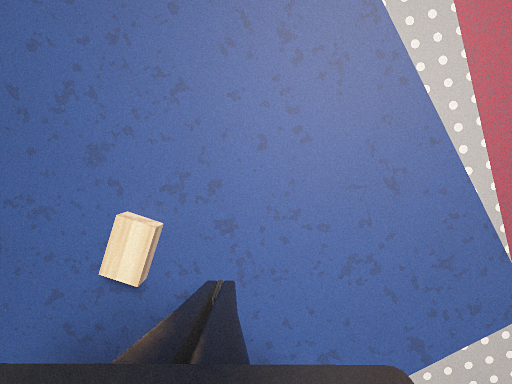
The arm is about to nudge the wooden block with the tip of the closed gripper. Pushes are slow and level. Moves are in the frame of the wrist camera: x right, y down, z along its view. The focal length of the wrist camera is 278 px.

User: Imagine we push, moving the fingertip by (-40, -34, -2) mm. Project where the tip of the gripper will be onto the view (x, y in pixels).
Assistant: (149, 232)

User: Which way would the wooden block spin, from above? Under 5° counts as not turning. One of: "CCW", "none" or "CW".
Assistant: CCW

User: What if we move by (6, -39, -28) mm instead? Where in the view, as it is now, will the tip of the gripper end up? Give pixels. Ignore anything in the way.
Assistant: (227, 229)

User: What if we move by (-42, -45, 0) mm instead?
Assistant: (147, 212)

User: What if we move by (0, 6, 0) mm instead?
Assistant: (220, 301)

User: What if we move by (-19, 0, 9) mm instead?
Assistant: (191, 286)
